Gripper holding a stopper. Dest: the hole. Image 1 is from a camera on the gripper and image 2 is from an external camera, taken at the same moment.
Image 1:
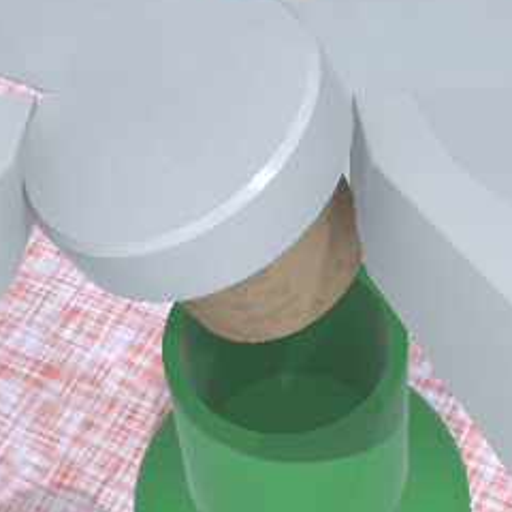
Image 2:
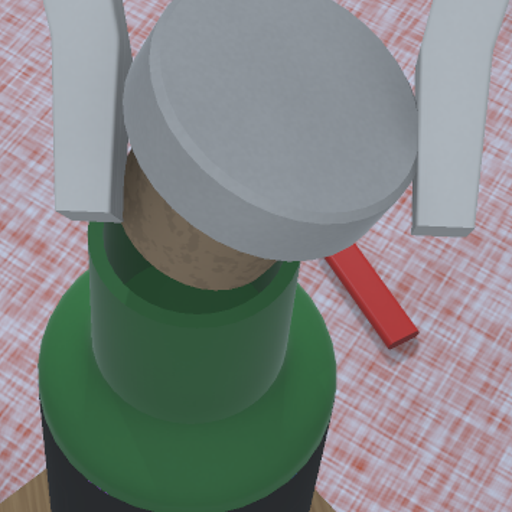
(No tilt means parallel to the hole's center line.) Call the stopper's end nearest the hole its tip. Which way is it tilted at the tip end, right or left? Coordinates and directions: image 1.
right
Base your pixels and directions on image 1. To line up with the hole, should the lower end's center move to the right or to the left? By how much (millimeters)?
0.3 mm right
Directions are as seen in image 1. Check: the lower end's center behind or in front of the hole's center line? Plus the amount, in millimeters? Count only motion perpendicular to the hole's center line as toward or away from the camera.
4.4 mm behind
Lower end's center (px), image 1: [272, 253]
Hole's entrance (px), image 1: [284, 339]
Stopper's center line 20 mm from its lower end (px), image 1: [203, 162]
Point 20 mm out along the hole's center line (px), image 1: [274, 246]
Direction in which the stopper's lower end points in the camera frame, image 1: [0.44, 0.61, 0.67]
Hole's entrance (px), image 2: [195, 232]
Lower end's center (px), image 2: [199, 210]
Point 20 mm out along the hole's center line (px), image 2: [200, 155]
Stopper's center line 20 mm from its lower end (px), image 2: [257, 134]
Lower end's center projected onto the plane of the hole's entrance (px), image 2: [196, 258]
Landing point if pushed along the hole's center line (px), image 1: [279, 312]
